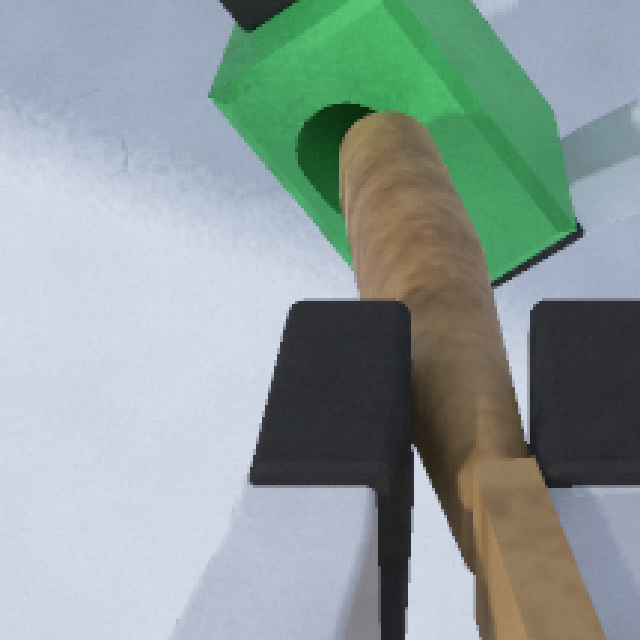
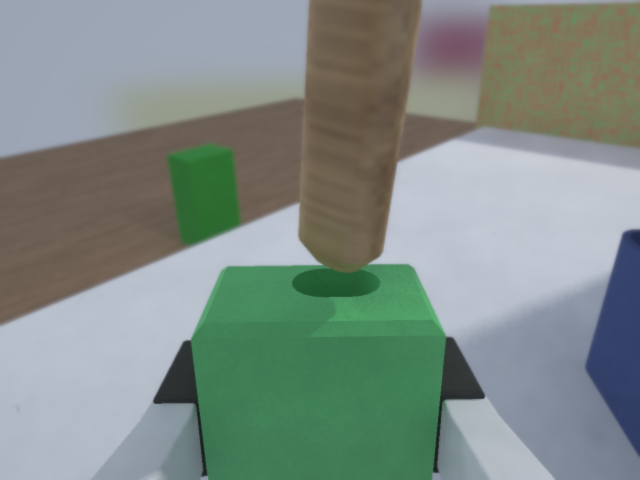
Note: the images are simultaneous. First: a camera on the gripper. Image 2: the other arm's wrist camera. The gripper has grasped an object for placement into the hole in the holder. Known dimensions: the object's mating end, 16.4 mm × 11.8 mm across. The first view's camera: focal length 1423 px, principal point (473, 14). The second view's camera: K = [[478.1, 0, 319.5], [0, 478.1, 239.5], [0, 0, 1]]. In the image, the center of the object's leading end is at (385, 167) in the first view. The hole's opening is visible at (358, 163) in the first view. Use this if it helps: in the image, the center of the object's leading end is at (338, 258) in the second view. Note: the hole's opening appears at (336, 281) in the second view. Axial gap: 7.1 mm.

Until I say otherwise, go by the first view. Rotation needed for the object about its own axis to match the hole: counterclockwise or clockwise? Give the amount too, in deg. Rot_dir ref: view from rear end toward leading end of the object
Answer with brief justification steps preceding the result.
Across its leading end, its midline runs from (356, 169) to (413, 166)
Matched to the hole, that would run from (362, 184) to (408, 150)
So it's rolled about 35° clockwise
Answer: 35 deg counterclockwise

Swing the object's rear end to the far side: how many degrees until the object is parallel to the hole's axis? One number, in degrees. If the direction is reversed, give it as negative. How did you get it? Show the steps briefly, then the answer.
Leading end at (385, 167)
50 mm back along its center line: (435, 323)
If it were straight, that would be at (368, 413)
The difference has a component of 87.2 px to the near side
At about 9.47 px/mm, that's 87.2 / 9.47 = 9.2 mm
Its rear end leans asin(9.2 / 50) = 11° that way, so its leading end points to the far side
Answer: 11

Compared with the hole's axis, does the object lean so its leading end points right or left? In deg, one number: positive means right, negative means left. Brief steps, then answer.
Leading end at (385, 167)
50 mm back along its center line: (435, 323)
If it were straight, that would be at (368, 413)
The difference has a component of 58.1 px right
At about 11.08 px/mm, that's 58.1 / 11.08 = 5.2 mm
Its rear end leans asin(5.2 / 50) = 6° that way, so its leading end points left
Answer: -6

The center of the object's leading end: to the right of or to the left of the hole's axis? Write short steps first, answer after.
Leading end at (385, 167), hole at (358, 163)
Gap along the axis ≈ 7.1 mm
Pushed straight in, it lands at (386, 142)
Its miss has a component of 26.9 px right
Scale that way ≈ 7.78 px/mm
Offset = 26.9 / 7.78 = 3.5 mm
Answer: Right

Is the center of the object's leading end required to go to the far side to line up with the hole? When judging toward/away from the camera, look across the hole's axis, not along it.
Yes

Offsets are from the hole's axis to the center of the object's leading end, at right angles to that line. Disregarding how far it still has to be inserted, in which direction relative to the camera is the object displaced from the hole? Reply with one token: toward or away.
toward

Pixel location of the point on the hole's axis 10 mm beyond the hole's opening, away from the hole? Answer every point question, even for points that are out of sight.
(354, 200)

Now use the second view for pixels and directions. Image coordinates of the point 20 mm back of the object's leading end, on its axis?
(348, 159)

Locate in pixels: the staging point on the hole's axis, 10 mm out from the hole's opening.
(336, 235)

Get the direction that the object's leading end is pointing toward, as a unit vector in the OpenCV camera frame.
[-0.06, 0.84, 0.53]

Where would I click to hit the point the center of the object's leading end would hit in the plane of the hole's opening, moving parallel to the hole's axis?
(338, 292)
